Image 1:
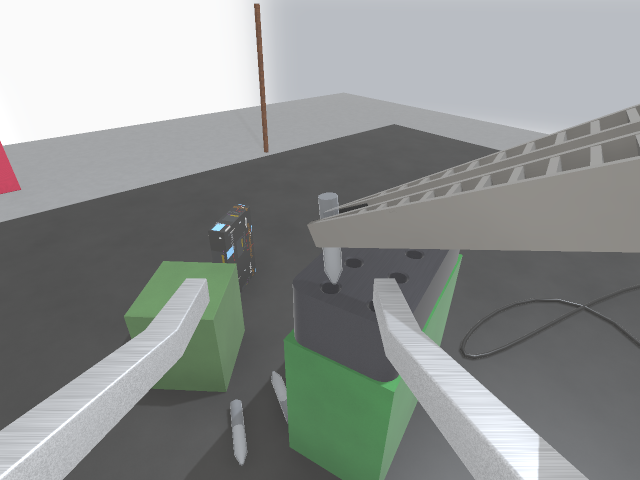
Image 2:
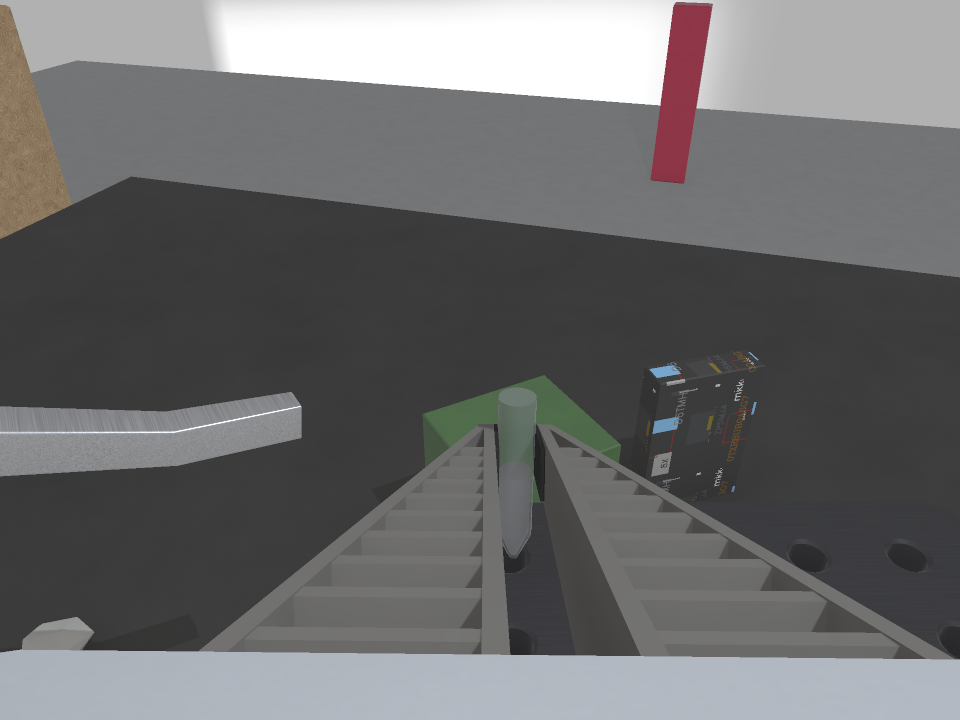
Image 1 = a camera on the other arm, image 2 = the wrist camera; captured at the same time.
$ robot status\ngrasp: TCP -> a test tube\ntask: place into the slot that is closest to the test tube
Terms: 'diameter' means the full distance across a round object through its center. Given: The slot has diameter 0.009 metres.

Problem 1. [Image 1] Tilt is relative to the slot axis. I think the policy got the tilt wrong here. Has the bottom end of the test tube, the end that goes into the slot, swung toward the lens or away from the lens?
toward
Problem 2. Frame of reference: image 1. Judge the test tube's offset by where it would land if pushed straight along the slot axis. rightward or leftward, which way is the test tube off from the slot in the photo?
rightward
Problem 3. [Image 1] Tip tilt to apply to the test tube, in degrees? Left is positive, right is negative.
+5°
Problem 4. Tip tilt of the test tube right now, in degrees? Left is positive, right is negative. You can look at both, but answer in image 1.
-5°
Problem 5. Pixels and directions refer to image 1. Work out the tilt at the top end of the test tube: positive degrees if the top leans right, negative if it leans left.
-5°
